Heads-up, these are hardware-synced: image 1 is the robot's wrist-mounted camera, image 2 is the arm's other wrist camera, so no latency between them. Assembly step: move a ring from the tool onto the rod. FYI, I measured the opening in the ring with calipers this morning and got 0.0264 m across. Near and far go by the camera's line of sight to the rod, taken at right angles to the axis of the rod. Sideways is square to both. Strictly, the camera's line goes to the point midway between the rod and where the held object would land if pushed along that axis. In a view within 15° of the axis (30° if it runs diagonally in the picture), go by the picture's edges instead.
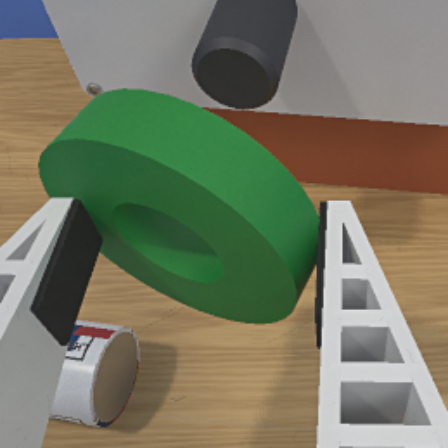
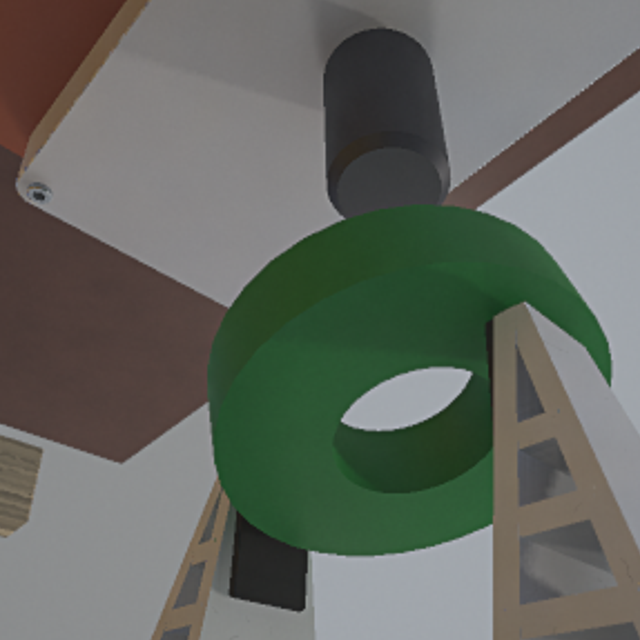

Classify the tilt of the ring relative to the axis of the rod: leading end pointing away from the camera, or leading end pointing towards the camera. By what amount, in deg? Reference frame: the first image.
towards, 8°
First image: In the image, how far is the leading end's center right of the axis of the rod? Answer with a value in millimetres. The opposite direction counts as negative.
2.0
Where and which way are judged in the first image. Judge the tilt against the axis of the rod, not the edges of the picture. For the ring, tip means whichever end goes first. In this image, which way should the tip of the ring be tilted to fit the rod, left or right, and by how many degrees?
Left, 14 degrees
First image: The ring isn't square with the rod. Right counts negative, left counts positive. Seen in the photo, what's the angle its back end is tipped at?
14°
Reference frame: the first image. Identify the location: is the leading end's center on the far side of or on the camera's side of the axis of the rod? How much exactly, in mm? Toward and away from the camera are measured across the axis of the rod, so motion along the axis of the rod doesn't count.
camera's side, 1.1 mm
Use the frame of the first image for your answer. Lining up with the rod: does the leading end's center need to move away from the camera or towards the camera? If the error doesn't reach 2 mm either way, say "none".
none
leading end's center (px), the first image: [202, 196]
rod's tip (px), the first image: [233, 80]
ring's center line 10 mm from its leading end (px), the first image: [178, 230]
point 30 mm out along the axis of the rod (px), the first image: [205, 160]
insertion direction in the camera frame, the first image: [0.12, -0.79, 0.60]
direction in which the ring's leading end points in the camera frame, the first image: [0.38, -0.76, 0.53]
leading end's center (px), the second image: [396, 372]
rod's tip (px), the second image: [389, 191]
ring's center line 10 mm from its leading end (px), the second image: [412, 415]
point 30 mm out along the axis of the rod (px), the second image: [401, 313]
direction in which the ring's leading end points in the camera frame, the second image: [-0.23, -0.69, 0.69]
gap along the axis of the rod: 41.0 mm
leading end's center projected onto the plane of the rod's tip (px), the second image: [381, 199]
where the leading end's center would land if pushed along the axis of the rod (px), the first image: [241, 80]
